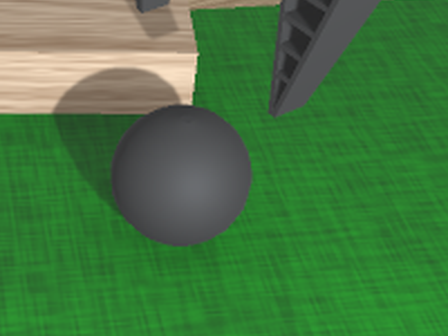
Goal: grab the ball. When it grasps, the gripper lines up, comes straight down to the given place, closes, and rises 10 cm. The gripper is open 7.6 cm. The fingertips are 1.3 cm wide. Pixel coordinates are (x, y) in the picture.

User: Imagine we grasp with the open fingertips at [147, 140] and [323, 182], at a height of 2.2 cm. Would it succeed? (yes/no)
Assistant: no
